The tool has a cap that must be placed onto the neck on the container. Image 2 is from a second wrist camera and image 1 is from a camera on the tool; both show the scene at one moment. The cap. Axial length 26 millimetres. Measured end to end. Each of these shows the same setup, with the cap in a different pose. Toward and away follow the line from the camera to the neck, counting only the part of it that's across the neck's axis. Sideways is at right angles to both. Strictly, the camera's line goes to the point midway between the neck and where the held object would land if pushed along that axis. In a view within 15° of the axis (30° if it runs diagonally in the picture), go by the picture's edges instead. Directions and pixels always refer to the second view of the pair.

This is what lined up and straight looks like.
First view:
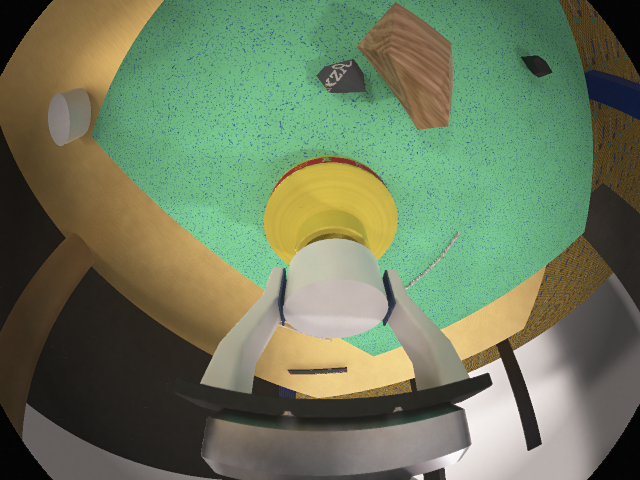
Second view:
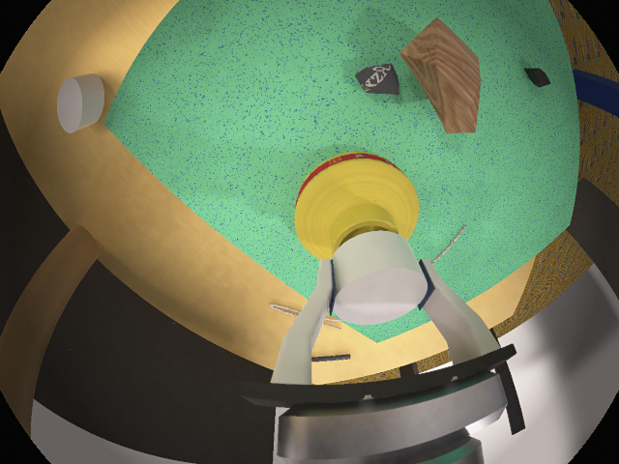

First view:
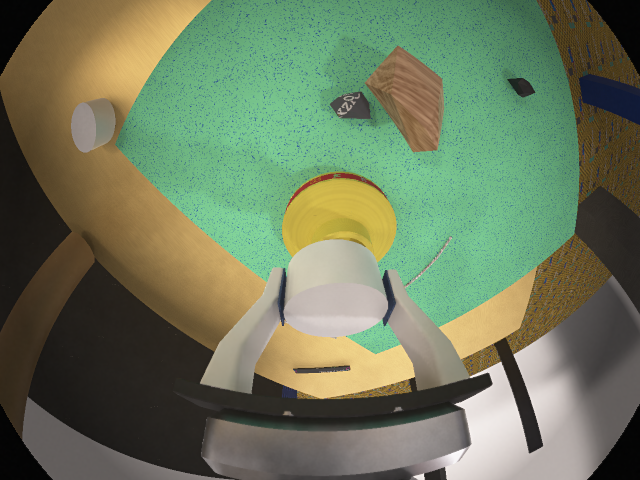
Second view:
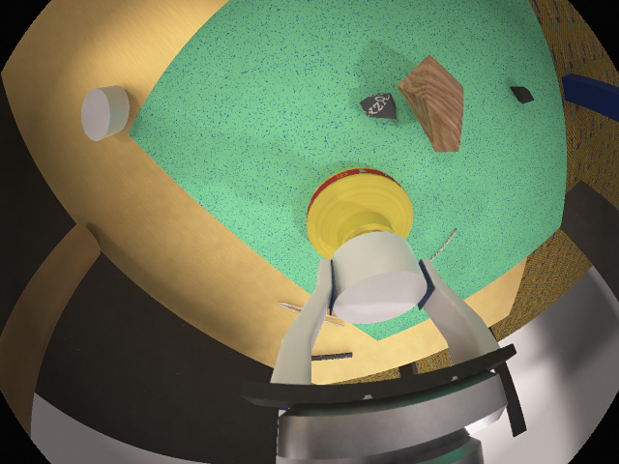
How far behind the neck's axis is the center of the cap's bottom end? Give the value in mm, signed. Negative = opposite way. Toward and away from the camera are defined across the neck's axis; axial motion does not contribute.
-19
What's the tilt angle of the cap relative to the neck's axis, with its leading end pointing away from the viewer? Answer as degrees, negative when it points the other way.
-4
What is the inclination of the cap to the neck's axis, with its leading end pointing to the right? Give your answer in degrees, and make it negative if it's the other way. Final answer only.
0
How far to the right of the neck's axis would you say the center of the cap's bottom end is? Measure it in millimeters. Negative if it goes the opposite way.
-2
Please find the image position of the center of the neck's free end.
(369, 249)

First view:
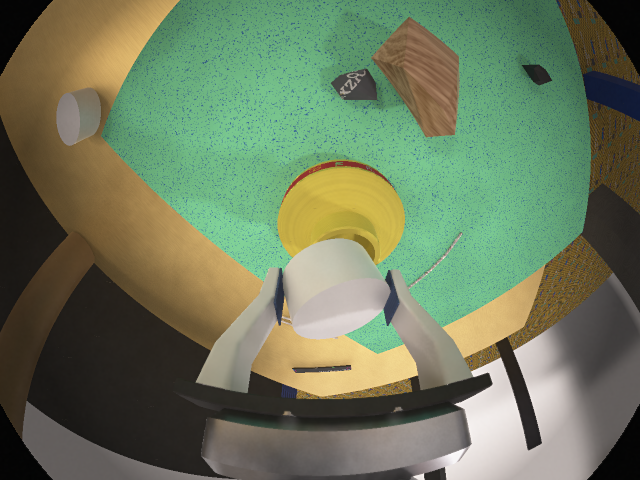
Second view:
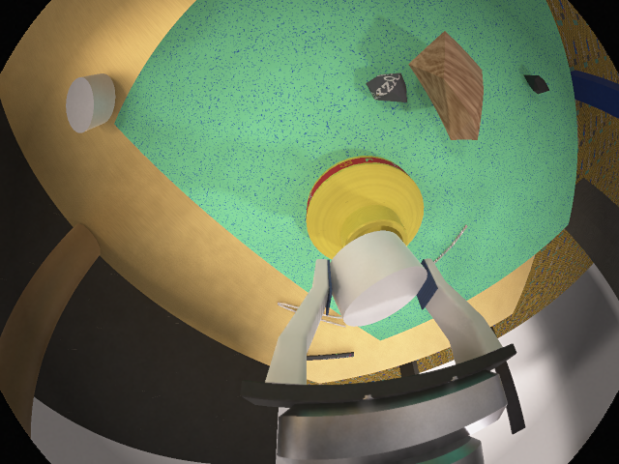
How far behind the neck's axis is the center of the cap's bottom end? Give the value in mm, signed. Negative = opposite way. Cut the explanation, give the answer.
-9
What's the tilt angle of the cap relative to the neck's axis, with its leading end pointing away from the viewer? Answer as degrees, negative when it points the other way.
-9
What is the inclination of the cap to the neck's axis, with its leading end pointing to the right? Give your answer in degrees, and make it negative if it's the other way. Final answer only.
-15
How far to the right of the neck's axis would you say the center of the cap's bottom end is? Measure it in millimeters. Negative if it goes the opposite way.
-9
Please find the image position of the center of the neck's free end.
(376, 248)

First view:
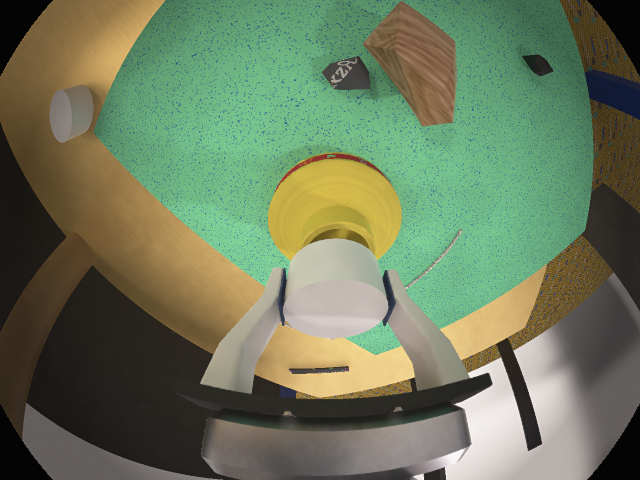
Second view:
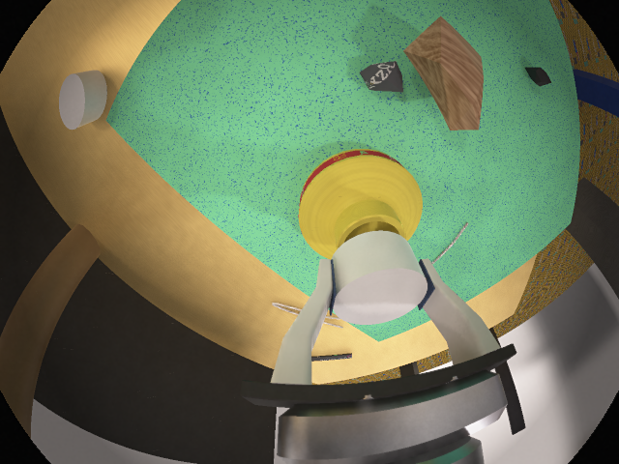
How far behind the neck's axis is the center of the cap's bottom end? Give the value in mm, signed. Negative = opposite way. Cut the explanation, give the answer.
1
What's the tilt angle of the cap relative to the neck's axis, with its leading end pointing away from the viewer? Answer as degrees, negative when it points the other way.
0
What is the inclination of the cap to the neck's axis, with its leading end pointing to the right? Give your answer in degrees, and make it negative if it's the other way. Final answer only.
0
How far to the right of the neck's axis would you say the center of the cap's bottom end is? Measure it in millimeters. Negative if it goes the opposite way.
-4
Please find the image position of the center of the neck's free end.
(372, 245)
